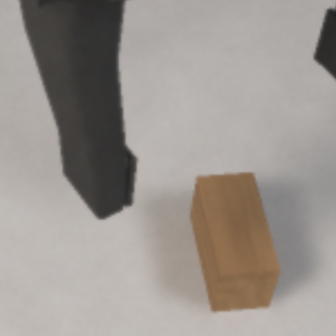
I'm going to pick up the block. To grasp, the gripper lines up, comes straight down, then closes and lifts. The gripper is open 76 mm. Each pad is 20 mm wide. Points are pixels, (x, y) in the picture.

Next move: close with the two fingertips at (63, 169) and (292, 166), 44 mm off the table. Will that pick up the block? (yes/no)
no
